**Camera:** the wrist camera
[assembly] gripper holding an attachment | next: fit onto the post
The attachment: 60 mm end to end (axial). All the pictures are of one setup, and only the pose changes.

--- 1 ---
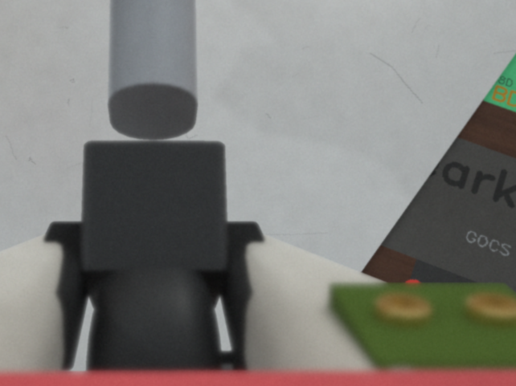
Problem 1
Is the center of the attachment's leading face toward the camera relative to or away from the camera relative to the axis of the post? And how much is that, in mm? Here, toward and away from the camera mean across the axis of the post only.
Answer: 0 mm

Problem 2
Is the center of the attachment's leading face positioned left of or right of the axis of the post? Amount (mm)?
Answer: 0 mm

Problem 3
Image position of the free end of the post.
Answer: x=152, y=113

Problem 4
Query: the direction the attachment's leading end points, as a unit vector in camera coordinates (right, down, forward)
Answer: [0.00, -0.95, 0.30]

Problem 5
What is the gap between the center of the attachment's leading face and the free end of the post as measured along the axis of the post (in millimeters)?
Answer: 10

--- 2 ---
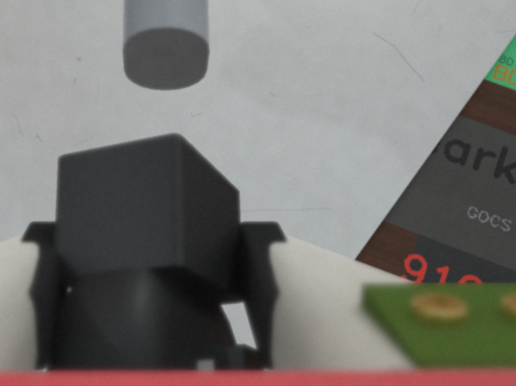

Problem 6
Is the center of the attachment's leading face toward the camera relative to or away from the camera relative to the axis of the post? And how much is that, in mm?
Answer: 1 mm toward

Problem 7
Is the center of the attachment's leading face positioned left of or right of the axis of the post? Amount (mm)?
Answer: 2 mm left

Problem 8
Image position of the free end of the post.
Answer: x=165, y=61

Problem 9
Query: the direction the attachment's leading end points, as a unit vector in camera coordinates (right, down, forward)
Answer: [-0.01, -0.95, 0.30]

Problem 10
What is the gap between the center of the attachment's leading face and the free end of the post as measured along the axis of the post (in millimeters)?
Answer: 20

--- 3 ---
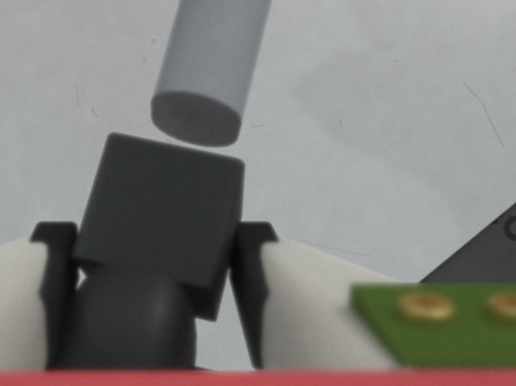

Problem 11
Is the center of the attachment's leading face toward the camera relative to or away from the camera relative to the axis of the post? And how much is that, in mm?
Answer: 3 mm away

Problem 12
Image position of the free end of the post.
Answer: x=195, y=121

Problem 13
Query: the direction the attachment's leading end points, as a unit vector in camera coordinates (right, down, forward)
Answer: [0.25, -0.93, 0.26]

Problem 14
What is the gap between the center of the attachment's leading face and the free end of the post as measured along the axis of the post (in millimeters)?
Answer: 8

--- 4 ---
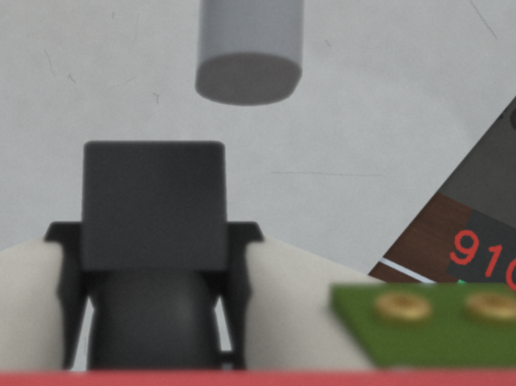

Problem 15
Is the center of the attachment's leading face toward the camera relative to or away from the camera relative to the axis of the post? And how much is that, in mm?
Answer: 14 mm away

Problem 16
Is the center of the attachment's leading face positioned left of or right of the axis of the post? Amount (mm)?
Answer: 12 mm left

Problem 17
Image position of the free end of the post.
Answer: x=246, y=81

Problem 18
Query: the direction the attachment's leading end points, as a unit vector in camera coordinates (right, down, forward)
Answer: [-0.01, -0.95, 0.30]

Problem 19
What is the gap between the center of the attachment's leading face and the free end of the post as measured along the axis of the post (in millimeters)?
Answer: 10

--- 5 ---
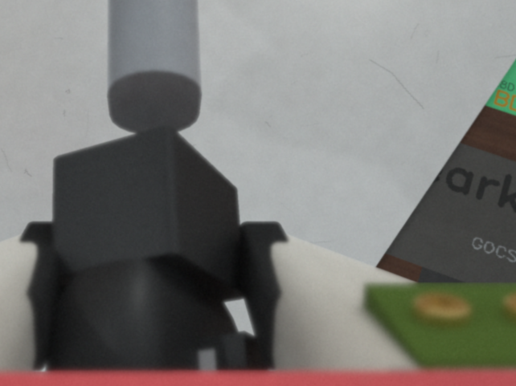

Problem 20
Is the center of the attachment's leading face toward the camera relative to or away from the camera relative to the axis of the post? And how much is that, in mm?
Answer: 6 mm away

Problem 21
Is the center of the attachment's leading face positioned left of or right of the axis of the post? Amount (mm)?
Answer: 1 mm left

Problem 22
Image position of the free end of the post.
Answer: x=154, y=105

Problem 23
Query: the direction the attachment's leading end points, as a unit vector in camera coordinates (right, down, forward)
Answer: [-0.04, -0.93, 0.36]

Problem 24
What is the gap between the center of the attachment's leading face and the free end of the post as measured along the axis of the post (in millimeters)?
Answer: 8

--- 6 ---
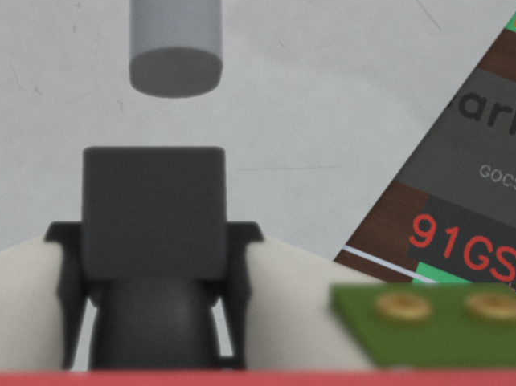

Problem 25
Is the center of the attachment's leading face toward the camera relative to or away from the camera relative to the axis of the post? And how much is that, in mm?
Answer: 4 mm away

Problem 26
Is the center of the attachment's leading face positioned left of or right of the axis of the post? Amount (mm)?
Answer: 3 mm left

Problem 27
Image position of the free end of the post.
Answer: x=175, y=74

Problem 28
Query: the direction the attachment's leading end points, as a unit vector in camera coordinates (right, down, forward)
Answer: [-0.01, -0.97, 0.24]

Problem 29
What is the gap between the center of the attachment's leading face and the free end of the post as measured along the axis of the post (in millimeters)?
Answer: 14

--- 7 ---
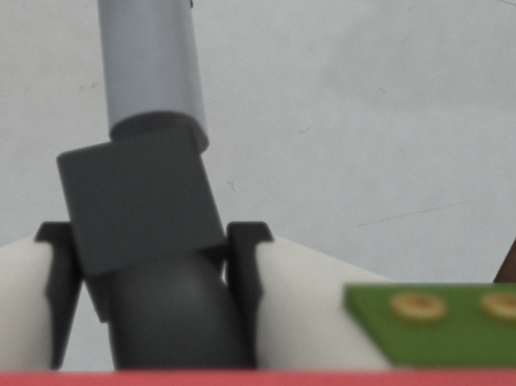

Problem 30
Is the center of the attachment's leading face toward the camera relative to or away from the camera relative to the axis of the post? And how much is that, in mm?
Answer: 1 mm away

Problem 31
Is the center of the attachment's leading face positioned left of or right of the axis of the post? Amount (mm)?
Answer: 5 mm left

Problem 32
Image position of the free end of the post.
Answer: x=160, y=140

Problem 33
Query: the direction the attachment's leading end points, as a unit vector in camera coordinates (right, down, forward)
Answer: [-0.25, -0.91, 0.34]

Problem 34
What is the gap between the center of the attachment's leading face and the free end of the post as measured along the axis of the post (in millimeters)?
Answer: 5

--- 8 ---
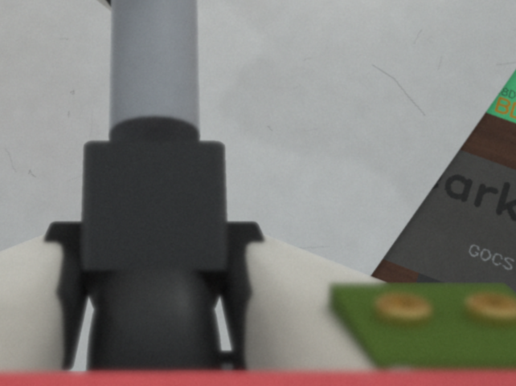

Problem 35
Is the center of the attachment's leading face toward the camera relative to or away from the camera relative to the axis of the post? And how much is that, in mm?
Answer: 0 mm

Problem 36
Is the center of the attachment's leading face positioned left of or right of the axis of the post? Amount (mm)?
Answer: 0 mm

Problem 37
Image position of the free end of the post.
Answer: x=154, y=144

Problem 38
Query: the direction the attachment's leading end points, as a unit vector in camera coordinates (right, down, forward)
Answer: [-0.01, -0.95, 0.30]

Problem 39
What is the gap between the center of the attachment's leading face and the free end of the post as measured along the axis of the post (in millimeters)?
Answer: 5
